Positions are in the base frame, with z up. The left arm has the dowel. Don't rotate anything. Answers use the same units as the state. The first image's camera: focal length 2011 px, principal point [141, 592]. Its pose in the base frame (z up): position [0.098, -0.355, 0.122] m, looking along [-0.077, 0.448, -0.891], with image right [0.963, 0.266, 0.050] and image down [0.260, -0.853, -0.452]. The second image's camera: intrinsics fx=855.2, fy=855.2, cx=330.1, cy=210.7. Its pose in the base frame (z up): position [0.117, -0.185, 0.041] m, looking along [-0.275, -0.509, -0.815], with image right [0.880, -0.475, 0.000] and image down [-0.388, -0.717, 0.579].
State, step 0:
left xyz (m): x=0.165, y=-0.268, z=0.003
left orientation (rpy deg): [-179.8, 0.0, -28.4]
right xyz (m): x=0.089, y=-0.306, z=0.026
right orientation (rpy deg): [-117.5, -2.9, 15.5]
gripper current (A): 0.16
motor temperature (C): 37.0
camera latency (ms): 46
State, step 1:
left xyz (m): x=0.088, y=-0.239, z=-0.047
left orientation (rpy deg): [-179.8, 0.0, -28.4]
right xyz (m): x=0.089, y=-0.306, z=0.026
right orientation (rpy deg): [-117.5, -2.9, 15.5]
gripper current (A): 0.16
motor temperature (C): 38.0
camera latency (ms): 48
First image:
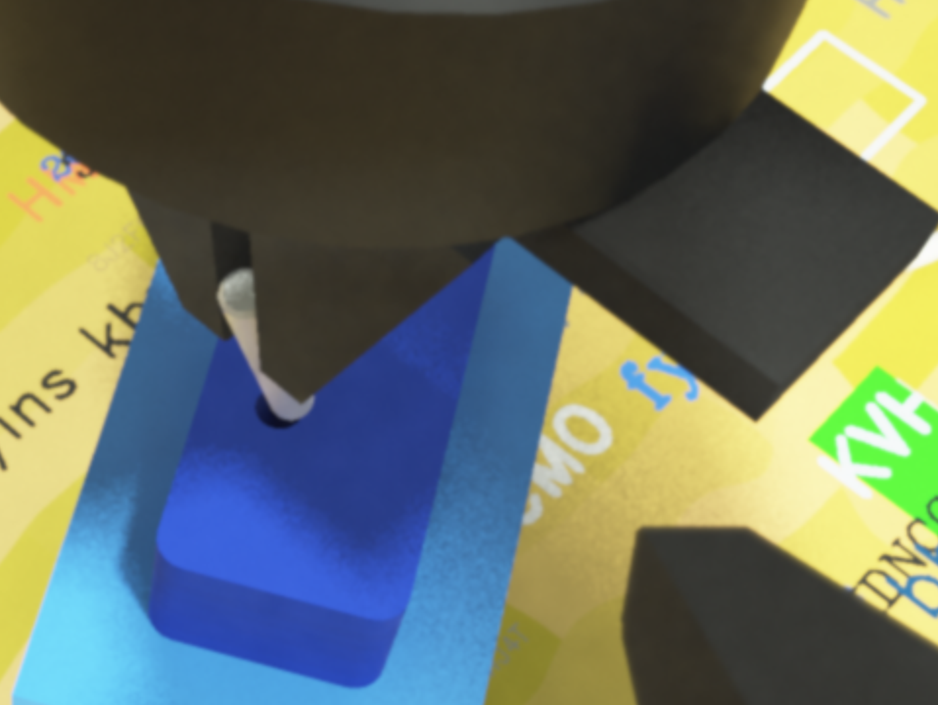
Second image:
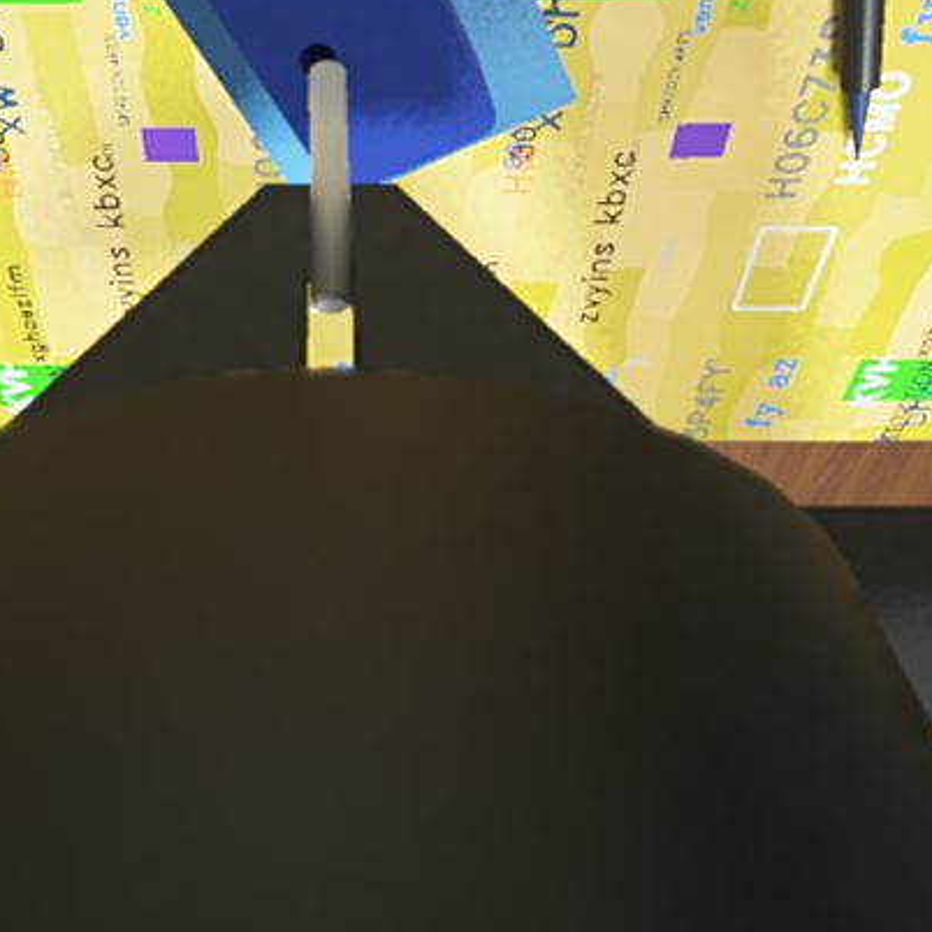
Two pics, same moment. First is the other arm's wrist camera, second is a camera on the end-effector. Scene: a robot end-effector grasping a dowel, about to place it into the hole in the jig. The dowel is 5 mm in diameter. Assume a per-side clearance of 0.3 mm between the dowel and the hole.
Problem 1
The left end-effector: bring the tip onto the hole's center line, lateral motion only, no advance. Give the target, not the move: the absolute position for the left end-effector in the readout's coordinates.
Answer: x=0.087, y=-0.238, z=-0.047
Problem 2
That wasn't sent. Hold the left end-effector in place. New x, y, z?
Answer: x=0.088, y=-0.239, z=-0.047
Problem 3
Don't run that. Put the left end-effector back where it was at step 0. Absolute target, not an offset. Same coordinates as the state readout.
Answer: x=0.165, y=-0.268, z=0.003
